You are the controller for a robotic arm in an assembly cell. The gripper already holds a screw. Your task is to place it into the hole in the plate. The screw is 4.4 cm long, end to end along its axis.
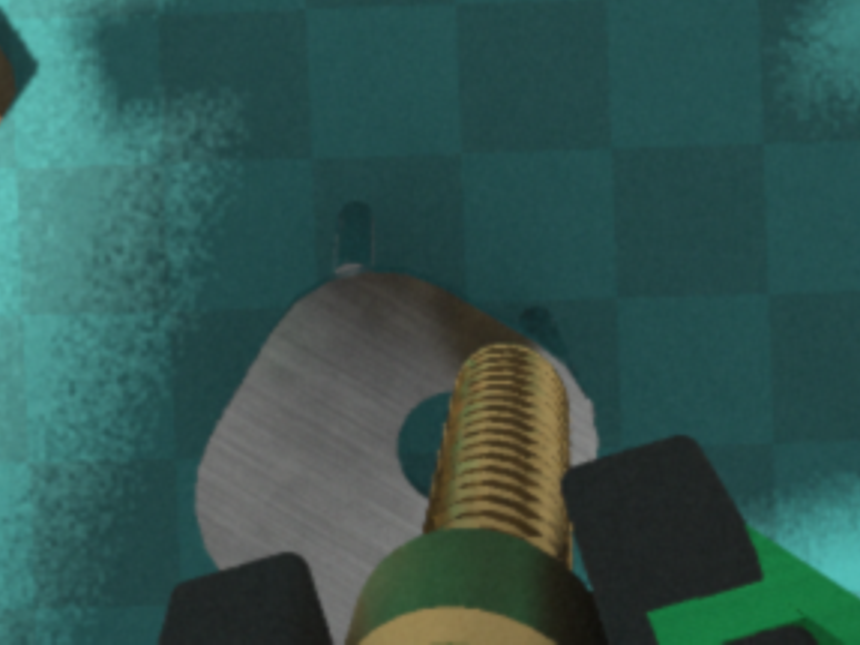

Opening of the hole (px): (454, 448)
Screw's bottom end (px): (511, 396)
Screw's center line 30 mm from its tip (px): (490, 604)
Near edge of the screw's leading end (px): (499, 342)
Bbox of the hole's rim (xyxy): [397, 391, 512, 505]
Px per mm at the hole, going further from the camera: 9.0
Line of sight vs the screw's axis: 27°
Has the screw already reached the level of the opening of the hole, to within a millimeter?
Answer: No
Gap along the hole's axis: 5.3 mm
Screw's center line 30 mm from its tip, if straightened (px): (571, 609)
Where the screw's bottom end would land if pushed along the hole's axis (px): (504, 371)
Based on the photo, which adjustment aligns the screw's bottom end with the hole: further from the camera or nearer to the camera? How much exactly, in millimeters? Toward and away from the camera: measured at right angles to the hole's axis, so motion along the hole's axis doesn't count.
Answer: Further, 7.2 mm
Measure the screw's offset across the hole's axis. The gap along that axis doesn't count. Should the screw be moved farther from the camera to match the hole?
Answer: Yes
